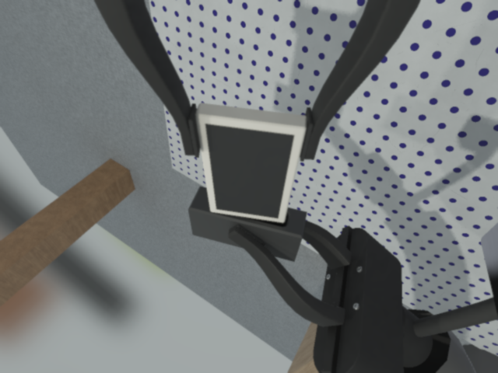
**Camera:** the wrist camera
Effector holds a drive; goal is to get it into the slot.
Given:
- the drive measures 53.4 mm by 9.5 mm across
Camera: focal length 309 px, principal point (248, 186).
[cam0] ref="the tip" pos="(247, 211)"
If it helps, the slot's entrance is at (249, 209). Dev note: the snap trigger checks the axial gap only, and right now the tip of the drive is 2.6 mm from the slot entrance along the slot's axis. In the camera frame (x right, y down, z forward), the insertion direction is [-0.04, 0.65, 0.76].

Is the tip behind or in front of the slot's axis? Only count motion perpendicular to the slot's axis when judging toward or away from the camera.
In front

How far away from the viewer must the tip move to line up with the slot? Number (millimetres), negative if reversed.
4
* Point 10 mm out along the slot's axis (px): (249, 201)
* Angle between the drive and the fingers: 0°
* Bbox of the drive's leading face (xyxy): [211, 202, 284, 222]

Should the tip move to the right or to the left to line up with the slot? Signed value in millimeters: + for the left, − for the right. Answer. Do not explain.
-1
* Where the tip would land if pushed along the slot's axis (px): (247, 214)
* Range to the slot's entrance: 22.8 cm
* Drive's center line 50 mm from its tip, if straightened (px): (251, 162)
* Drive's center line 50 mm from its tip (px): (249, 168)

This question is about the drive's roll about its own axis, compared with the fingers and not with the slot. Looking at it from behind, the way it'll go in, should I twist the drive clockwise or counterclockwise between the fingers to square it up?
counterclockwise

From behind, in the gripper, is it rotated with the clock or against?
with

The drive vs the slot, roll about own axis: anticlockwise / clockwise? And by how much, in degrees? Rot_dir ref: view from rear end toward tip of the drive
Anticlockwise, 6°

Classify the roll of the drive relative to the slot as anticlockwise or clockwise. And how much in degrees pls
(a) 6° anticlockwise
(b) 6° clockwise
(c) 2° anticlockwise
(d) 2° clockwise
a

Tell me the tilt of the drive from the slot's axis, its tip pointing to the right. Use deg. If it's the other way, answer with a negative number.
1

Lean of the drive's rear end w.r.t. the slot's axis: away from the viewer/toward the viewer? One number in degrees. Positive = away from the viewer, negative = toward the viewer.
-5

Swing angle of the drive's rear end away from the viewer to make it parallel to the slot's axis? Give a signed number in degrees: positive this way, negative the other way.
5
